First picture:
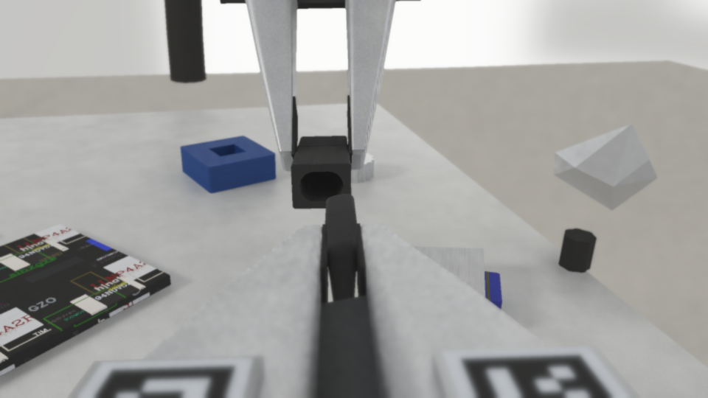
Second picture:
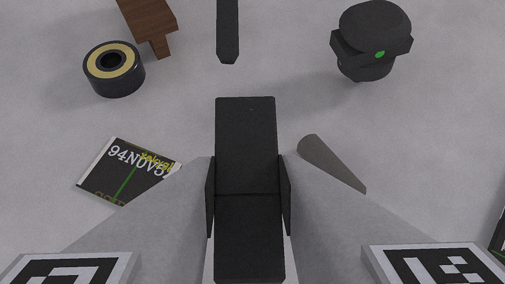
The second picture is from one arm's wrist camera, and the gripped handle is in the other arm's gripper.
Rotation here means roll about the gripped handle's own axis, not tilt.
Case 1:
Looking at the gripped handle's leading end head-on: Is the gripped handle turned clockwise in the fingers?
yes

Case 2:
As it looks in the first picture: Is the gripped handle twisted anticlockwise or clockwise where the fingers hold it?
anticlockwise

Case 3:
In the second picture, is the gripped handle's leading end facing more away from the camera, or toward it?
toward
